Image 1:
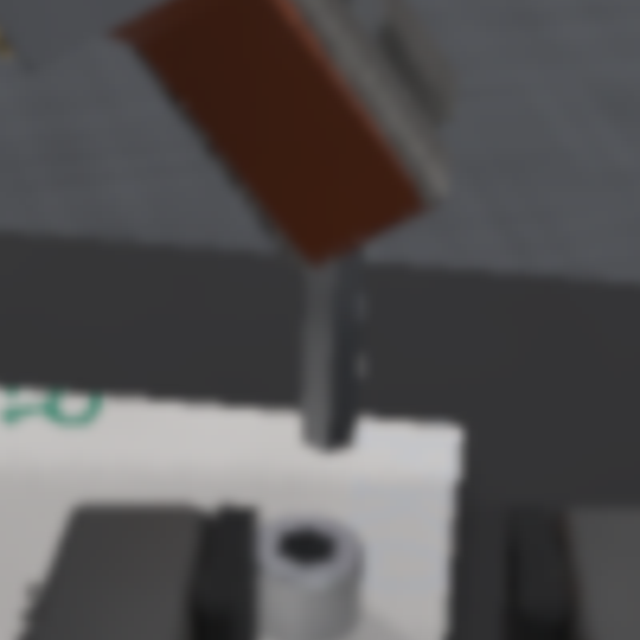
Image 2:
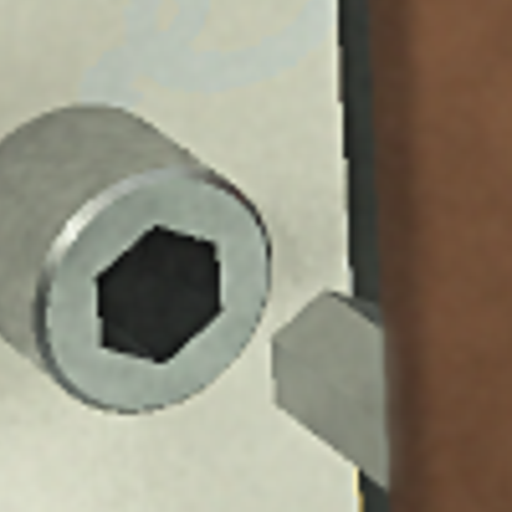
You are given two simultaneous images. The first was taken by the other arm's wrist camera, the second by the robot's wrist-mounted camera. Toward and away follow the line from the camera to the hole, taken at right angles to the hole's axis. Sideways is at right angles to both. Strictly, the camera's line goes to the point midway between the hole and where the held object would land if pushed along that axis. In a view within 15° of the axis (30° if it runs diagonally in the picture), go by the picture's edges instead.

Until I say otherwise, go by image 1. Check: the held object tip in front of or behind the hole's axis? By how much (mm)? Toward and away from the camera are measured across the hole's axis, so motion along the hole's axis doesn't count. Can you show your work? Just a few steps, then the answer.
Image 1: tip at (328, 439), hole at (306, 546)
Image 2: tip at (324, 351), hole at (159, 295)
Let g be the gap along the axis, d the offset away from image 1's camera, and s the offset to the right in image 1
s ≈ 1.5 mm
In image 1 it looks 9.9 mm out along the axis: 0.79 g + 0.61 d = 9.9
In image 2 it looks 6.3 mm out along the axis: 0.6 g - 0.63 d + 0.5 s = 6.3
Solving: g = 11.1 mm, d = 1.8 mm
Answer: 1.8 mm behind
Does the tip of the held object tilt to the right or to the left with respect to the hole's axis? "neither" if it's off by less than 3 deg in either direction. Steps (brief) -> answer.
Tip at (328, 439)
30 mm back along its center line: (342, 148)
If it were straight, that would be at (344, 152)
The difference has a component of 2.2 px to the left
At about 11.75 px/mm, that's 2.2 / 11.75 = 0.2 mm
Its back end leans asin(0.2 / 30) = 0° that way
Answer: neither
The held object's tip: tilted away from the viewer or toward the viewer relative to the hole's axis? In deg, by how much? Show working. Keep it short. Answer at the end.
If it were straight, the held object would be seen about 54° from end-on
It's seen about 56° from end-on
Its back end leans 56 - 54 = 2° away from the viewer, so its tip points toward the viewer
Answer: 2 deg toward
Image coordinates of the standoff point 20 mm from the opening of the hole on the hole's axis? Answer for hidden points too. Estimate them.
(315, 368)
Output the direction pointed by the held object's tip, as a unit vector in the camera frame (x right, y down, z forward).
[-0.04, 0.79, 0.62]
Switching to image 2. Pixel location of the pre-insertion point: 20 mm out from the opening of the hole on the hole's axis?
(411, 493)
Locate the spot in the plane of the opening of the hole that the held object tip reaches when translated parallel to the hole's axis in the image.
(187, 247)
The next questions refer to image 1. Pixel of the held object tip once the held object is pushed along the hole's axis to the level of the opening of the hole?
(323, 536)
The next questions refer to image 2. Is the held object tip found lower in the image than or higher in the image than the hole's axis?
higher
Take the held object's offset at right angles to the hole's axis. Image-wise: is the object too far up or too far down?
Too far up
